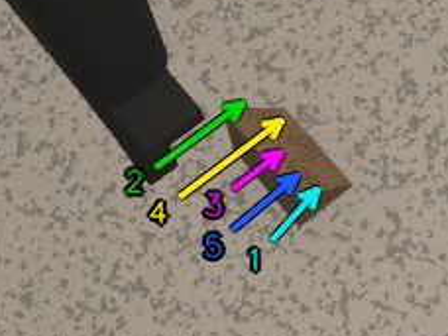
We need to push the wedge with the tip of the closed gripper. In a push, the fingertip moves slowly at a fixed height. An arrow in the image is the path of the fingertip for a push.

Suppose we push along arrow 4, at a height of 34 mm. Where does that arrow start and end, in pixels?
From (180, 196) to (281, 120)

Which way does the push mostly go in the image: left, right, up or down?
right

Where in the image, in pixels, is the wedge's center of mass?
(283, 162)

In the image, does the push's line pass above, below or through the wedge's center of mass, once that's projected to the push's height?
Above it

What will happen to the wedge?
It slides, and turns clockwise by about 40° (seen from above).
